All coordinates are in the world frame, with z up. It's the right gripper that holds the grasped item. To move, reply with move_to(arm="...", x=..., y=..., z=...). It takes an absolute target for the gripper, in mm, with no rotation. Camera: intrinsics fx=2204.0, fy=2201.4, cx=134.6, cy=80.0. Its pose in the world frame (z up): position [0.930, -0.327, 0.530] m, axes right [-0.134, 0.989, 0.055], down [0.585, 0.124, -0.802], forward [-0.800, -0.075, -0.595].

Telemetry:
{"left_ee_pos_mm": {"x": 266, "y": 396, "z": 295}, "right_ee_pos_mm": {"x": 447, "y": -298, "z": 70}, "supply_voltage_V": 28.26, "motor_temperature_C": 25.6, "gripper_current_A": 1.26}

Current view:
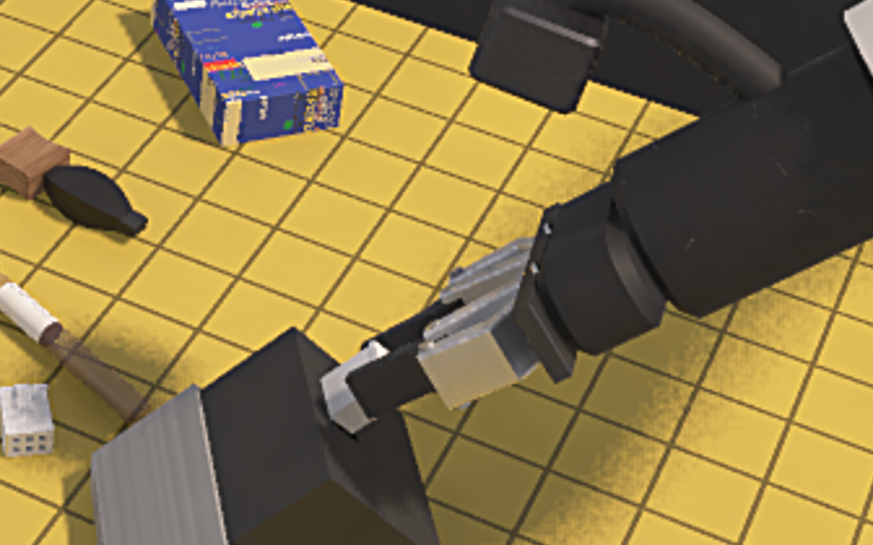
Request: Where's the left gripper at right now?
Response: {"x": 266, "y": 396, "z": 295}
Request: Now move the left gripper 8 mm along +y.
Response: move_to(arm="left", x=266, y=404, z=295)
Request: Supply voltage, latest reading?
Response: 28.26 V
